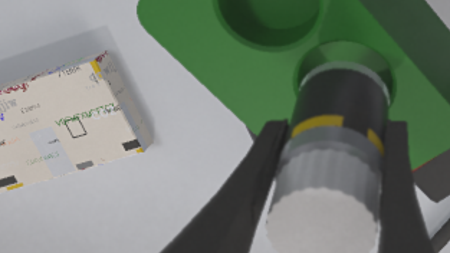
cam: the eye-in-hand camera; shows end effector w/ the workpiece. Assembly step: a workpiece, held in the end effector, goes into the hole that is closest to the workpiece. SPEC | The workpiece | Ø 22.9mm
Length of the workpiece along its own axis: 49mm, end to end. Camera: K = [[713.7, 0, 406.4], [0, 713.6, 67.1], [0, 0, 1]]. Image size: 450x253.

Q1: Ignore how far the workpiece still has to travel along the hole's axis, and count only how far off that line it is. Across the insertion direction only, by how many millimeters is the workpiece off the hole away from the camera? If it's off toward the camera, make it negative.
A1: -2.4 mm
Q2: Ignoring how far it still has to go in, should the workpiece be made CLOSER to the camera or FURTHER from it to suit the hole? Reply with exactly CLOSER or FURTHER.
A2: FURTHER
